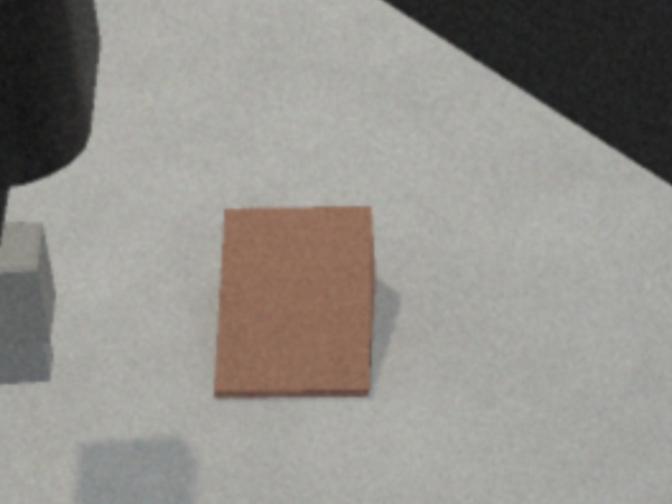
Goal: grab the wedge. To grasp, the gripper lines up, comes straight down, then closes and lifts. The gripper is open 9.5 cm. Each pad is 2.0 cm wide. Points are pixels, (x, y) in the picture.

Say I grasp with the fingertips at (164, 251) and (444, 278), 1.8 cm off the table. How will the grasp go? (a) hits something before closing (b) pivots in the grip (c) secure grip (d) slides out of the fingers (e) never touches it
c
